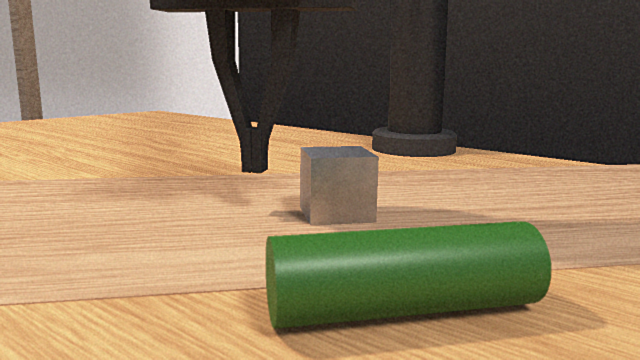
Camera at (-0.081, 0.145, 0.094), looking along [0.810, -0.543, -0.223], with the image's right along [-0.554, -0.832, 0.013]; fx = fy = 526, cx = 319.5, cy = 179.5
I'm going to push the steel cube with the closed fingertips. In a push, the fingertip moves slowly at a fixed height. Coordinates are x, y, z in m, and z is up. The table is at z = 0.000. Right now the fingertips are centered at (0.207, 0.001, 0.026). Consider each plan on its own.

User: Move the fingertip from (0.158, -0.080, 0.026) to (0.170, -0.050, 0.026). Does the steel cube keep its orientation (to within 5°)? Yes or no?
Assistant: Yes

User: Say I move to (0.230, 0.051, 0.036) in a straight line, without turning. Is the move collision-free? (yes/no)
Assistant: yes

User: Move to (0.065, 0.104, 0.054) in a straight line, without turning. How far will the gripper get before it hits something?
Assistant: All the way

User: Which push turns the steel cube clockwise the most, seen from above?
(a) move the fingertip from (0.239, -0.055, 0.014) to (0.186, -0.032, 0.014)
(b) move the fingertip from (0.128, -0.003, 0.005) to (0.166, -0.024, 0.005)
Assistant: (b)

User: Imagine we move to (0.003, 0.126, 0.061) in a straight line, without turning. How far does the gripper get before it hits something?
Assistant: All the way
